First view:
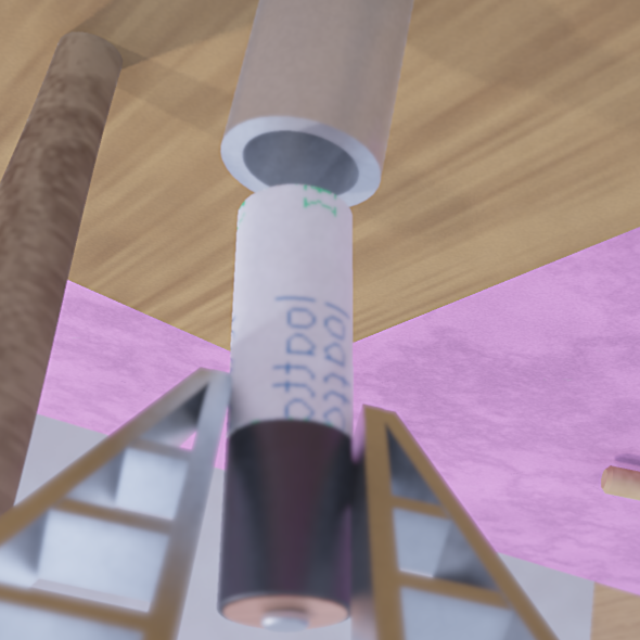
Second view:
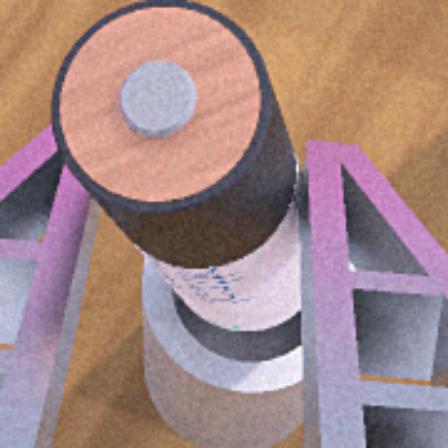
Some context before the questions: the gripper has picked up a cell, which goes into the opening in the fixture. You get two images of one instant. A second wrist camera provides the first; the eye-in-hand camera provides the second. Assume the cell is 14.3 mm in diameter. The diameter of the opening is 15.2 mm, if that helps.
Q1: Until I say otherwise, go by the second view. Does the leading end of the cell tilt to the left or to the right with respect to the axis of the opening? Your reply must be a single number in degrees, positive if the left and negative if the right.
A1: -9.4

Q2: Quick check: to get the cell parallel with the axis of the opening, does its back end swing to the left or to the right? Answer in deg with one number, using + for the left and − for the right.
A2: -9.4

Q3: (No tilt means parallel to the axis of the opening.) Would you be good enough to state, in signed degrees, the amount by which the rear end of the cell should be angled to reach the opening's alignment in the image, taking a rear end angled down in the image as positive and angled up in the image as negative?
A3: -4.4°

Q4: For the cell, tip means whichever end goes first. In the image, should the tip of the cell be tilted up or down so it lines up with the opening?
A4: down

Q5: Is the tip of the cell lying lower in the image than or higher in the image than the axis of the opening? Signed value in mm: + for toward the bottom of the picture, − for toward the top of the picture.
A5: -0.9
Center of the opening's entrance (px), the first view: (300, 165)
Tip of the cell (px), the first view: (295, 215)
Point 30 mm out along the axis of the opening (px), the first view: (252, 380)
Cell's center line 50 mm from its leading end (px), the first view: (285, 614)
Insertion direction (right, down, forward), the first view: [0.18, -0.89, 0.43]
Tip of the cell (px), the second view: (247, 253)
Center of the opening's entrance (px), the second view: (250, 282)
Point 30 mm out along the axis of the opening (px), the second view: (271, 186)
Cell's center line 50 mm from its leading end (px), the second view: (159, 102)
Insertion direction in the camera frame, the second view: [-0.06, 0.40, 0.92]
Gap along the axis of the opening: 6.8 mm
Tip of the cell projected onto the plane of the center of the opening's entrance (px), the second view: (243, 272)
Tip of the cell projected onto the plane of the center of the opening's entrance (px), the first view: (305, 170)

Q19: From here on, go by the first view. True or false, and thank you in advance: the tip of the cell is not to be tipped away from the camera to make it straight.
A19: True

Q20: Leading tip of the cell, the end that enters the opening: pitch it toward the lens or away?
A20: Toward the lens
